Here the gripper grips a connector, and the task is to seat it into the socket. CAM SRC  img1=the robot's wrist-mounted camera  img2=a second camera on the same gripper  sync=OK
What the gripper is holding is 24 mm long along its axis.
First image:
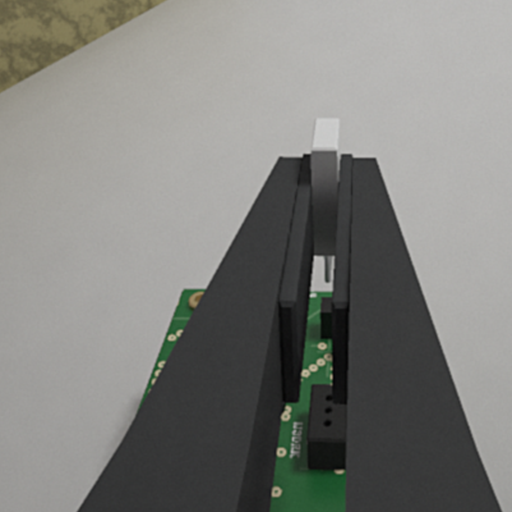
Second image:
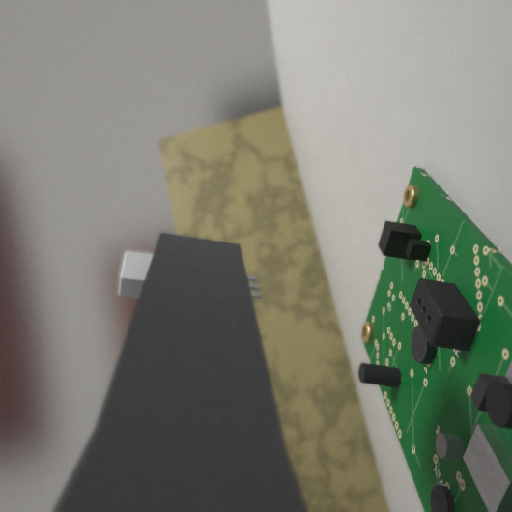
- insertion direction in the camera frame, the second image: [0.99, 0.15, 0.03]
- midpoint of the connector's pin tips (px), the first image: (328, 269)
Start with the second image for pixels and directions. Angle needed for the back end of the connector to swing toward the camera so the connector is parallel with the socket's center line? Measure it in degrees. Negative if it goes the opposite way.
-2.4
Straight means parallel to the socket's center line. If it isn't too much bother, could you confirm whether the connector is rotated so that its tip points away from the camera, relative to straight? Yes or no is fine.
Yes
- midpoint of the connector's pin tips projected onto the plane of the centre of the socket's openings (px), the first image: (330, 416)
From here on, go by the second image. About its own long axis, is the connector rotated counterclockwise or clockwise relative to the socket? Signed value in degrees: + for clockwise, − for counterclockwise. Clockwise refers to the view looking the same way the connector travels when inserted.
0.0
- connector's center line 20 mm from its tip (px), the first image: (326, 156)
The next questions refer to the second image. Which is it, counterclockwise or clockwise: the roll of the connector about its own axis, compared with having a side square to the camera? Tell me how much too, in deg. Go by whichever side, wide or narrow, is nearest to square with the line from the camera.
clockwise, 33.0 deg
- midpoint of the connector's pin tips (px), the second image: (258, 287)
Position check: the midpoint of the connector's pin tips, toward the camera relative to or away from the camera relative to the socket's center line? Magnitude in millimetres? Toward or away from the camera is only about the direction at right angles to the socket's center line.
toward, 1 mm
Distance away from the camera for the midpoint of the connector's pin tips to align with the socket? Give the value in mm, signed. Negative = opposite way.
1
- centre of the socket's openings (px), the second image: (423, 310)
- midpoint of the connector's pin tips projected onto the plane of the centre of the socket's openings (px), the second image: (426, 312)
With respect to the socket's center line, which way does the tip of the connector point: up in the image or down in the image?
up
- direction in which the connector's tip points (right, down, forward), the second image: [0.99, 0.13, 0.07]
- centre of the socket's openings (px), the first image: (328, 409)
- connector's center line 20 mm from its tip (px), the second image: (144, 274)
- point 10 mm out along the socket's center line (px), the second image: (368, 302)
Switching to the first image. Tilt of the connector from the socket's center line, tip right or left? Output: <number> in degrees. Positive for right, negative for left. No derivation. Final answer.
0.6
